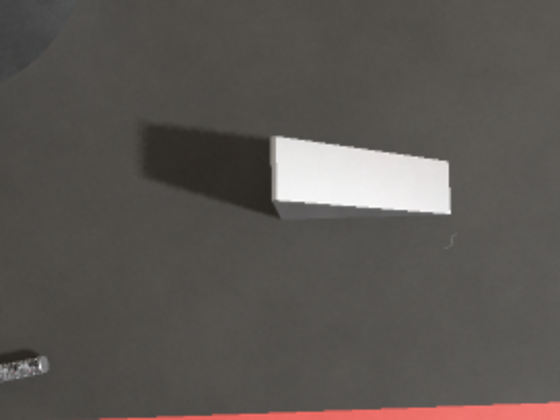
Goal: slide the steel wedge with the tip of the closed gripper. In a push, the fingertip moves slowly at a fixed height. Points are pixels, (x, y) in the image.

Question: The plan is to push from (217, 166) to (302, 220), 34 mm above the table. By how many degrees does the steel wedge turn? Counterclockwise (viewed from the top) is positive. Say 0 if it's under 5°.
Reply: 26
